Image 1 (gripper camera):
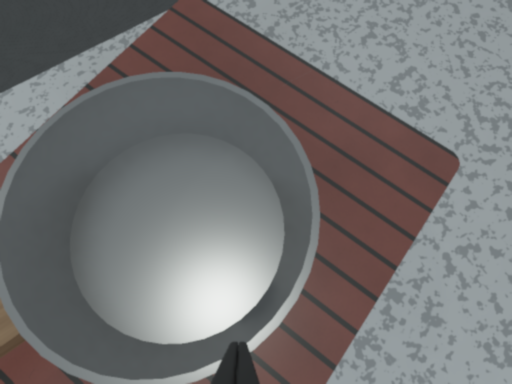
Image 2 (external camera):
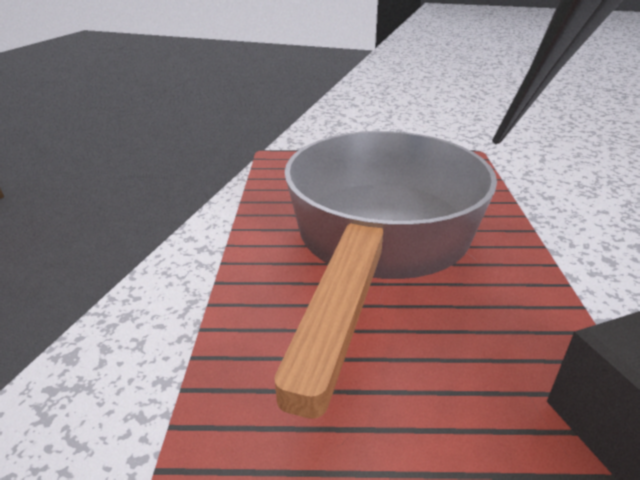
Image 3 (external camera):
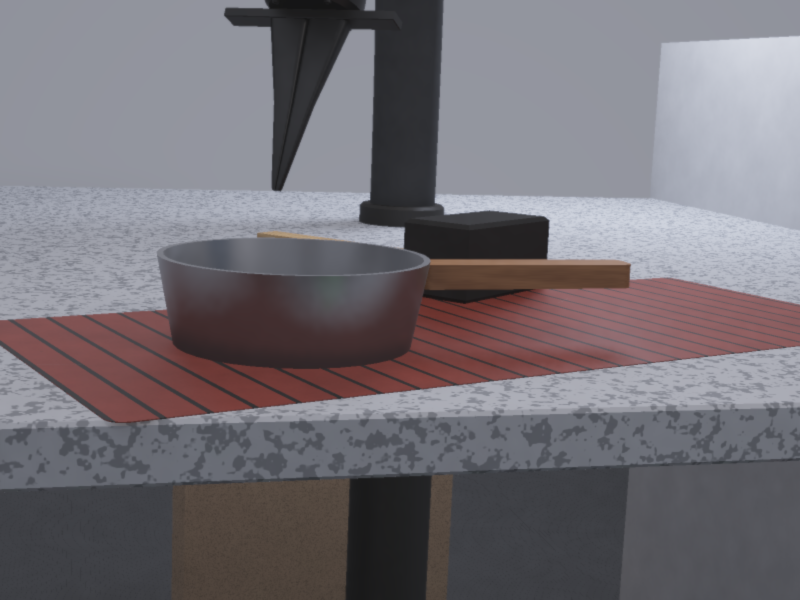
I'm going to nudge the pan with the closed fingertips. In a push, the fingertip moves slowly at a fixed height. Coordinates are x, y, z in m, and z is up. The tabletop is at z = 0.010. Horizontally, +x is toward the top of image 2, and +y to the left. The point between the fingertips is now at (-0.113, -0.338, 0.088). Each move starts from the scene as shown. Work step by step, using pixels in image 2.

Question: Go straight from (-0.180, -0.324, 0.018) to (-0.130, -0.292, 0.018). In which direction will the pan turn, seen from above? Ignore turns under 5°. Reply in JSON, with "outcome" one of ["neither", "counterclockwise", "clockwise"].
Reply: Center of mass: (383, 212)
Path: (483, 292) to (417, 246)
Looking along the push, its line passes 0.001 m right of the center of mass.
That leaves almost no lever to turn it.
Answer: {"outcome": "neither"}

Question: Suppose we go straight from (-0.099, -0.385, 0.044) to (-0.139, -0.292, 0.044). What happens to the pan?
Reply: Center of mass: (383, 212)
Path: (543, 191) to (424, 221)
Looking along the push, its line passes 0.044 m left of the center of mass.
Pushing on the left turns it clockwise.
Answer: It slides, and turns clockwise by about 25° (seen from above).
